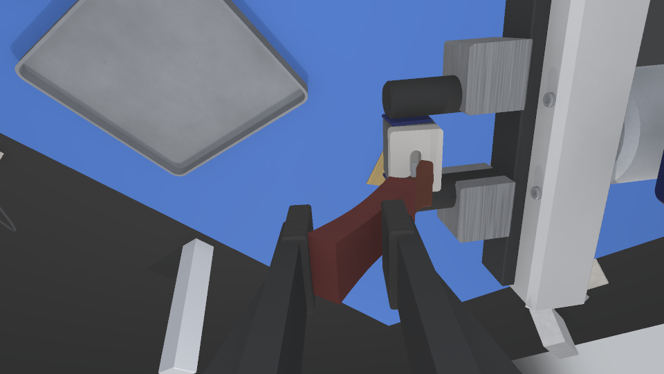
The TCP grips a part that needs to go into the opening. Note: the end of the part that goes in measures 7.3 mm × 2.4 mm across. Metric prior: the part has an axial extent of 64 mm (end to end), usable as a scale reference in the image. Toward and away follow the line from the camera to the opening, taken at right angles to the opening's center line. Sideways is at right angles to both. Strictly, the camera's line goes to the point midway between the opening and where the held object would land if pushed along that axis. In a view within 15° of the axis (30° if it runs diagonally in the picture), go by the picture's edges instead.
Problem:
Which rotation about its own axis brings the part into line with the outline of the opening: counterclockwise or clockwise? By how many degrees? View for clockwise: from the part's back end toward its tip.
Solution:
0°
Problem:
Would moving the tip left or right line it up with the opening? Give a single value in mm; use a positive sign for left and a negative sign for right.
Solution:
2
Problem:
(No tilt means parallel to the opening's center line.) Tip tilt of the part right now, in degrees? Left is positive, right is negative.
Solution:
-30°
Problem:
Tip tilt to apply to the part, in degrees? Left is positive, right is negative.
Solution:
+30°
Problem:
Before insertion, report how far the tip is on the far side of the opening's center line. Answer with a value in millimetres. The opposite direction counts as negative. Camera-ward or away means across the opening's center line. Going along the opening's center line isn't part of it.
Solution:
8
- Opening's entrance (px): (416, 162)
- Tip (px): (432, 178)
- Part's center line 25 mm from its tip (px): (399, 205)
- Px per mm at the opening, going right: 3.0
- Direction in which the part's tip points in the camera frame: [0.58, -0.35, 0.74]
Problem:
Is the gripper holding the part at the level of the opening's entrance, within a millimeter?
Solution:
Yes
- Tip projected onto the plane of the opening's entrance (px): (431, 177)
